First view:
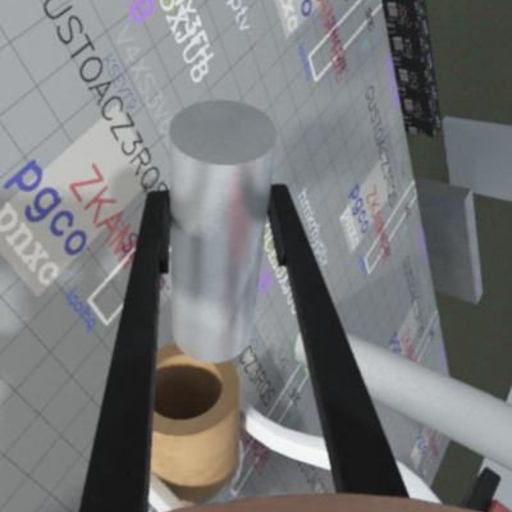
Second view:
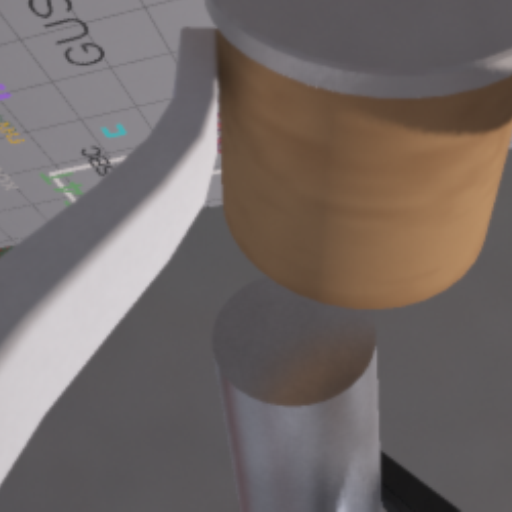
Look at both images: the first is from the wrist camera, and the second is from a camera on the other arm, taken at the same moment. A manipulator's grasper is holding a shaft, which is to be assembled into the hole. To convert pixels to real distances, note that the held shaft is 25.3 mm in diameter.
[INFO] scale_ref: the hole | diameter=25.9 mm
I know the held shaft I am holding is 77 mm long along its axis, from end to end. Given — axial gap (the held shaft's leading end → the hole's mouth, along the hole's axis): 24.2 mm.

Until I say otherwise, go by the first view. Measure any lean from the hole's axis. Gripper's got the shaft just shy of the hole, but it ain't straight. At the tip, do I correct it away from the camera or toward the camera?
Toward

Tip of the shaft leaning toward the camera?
No

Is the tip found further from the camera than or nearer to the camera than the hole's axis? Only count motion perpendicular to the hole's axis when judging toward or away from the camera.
further

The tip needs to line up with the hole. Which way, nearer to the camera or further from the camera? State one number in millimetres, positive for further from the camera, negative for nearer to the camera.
-1.7

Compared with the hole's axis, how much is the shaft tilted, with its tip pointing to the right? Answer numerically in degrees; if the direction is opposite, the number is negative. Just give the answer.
-2

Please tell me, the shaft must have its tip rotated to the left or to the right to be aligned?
To the right.

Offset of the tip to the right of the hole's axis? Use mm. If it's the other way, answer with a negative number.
10.0

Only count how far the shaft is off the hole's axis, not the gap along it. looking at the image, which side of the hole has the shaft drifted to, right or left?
right
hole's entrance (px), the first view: (183, 385)
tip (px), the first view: (212, 326)
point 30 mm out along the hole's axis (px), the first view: (179, 319)
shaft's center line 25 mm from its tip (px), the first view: (215, 275)
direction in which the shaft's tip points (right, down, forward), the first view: [-0.07, 0.78, 0.63]
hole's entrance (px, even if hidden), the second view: (352, 195)
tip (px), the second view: (292, 333)
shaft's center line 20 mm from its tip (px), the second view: (301, 417)
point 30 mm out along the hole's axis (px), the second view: (338, 319)
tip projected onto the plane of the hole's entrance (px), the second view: (298, 229)
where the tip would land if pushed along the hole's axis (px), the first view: (213, 379)
